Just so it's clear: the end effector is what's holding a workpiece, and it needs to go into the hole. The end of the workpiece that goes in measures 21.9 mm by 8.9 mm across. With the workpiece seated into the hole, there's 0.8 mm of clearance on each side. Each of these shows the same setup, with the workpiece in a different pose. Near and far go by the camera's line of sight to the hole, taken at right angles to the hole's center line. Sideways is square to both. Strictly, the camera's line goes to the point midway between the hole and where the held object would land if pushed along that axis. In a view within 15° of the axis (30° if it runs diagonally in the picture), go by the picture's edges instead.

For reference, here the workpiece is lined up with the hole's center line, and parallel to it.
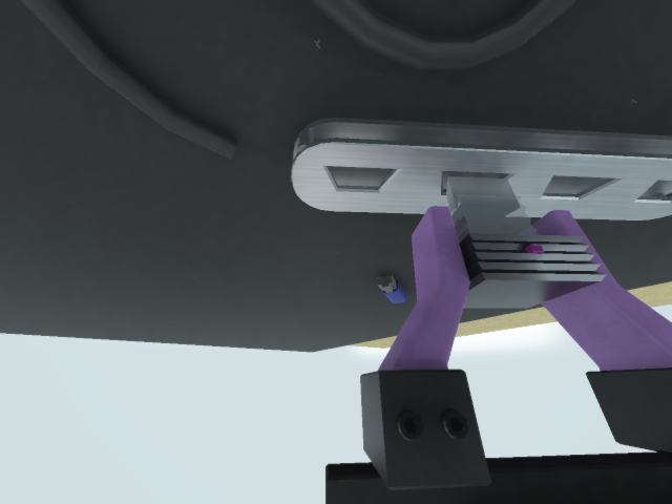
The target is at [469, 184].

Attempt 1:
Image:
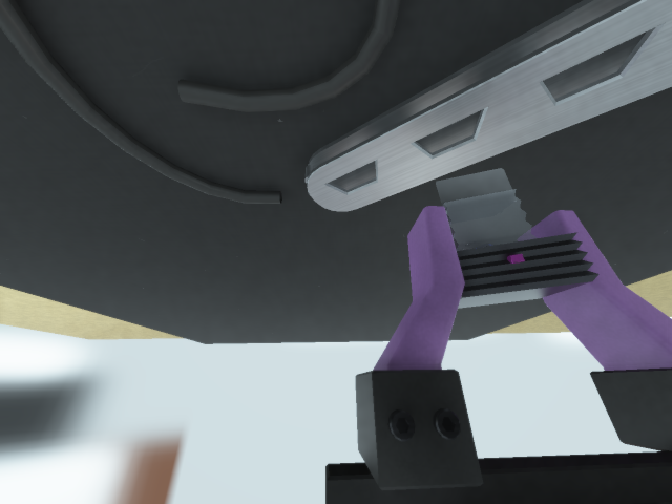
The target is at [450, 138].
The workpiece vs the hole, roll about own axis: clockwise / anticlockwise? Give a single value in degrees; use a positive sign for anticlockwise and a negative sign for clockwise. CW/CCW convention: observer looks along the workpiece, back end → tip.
-19
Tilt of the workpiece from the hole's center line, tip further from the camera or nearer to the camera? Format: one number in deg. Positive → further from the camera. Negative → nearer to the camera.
-8
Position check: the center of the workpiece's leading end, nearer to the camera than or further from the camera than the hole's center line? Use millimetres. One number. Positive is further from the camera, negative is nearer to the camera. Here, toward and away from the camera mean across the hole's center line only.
5
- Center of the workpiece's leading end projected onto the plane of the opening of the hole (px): [453, 148]
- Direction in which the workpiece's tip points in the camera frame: [-0.09, -0.92, 0.38]

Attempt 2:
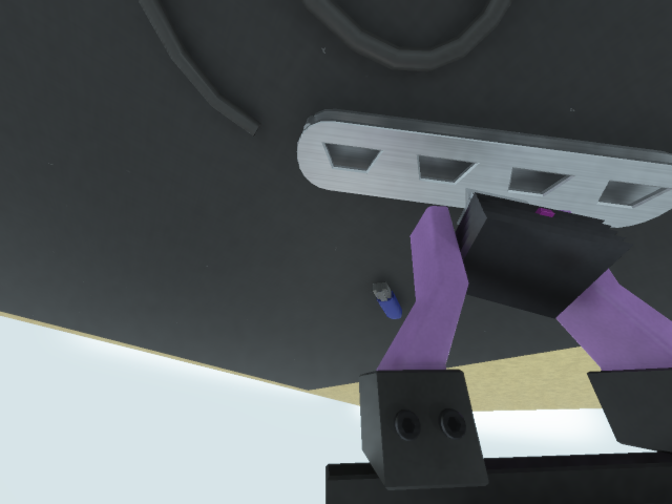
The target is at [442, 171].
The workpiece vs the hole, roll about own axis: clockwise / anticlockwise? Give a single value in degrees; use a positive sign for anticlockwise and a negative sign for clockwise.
0
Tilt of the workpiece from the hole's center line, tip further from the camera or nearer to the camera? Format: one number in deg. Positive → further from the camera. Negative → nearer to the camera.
17
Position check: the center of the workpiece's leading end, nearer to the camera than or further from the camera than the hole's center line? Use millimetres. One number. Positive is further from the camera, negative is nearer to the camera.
9
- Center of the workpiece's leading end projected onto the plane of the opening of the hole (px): [477, 175]
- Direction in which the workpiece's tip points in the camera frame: [0.27, -0.56, 0.78]
